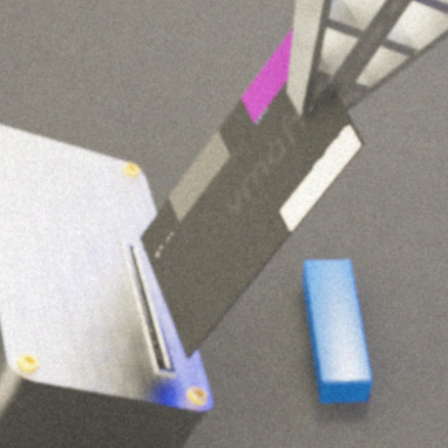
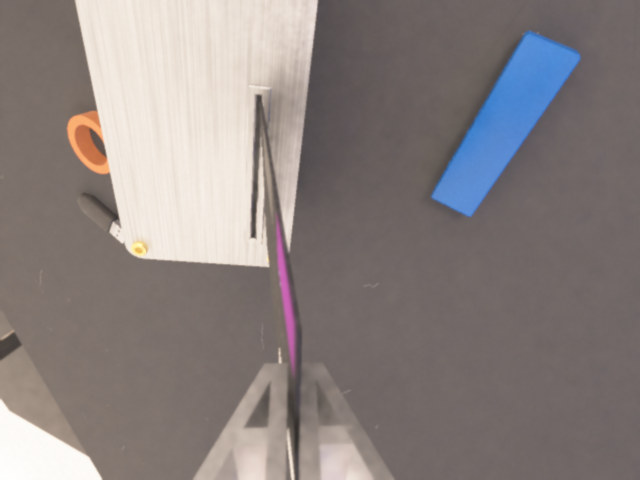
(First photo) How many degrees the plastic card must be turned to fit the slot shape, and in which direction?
5° clockwise
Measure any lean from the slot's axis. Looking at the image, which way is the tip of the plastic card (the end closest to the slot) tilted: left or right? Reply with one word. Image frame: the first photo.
left
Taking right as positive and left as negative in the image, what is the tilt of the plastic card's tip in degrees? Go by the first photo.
-6°
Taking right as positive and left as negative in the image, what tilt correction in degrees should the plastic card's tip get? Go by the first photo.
6°
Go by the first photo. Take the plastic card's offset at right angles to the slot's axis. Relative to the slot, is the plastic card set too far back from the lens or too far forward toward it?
Too far back from the lens, 2 mm.
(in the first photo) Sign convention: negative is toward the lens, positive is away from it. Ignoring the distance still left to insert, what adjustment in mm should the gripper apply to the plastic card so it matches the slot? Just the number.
-2
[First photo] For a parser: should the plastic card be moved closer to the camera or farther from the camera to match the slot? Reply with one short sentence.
It should be moved closer to the camera.
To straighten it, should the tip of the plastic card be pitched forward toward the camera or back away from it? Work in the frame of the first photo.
The tip should be pitched back away from the camera.
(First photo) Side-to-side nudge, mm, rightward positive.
-3 mm
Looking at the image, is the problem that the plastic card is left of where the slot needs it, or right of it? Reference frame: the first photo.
It's right of it.
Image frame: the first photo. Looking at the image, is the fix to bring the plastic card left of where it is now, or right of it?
The fix is to bring it left.
